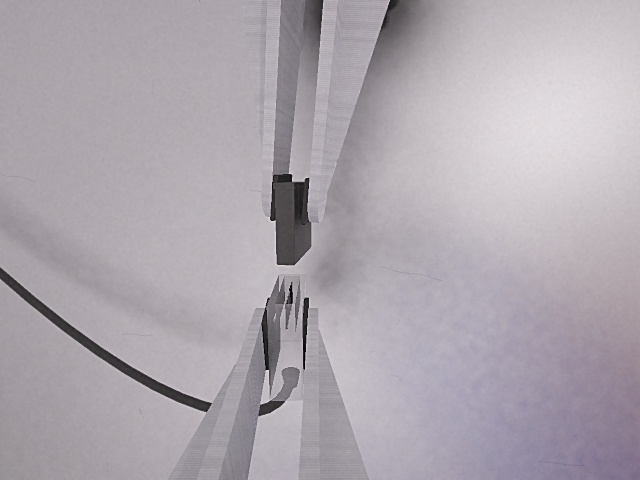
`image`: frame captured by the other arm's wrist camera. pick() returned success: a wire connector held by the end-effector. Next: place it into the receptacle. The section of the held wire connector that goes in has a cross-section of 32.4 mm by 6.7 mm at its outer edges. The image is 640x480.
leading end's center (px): [295, 255]
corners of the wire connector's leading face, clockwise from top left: [276, 265], [296, 246], [311, 247], [294, 265]
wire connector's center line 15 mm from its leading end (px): [295, 216]
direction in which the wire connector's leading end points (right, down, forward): [0.00, 0.98, 0.18]
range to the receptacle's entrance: 14.1 cm
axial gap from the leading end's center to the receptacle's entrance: 13.6 mm
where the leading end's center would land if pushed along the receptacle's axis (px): [296, 288]
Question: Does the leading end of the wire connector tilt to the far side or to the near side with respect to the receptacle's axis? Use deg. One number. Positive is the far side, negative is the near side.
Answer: -2
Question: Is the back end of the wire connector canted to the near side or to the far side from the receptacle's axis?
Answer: far side
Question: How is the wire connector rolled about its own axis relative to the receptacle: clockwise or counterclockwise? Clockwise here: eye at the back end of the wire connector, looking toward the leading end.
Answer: clockwise
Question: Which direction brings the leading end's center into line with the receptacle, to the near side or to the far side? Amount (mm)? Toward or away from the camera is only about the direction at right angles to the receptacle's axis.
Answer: 0.3 mm to the far side
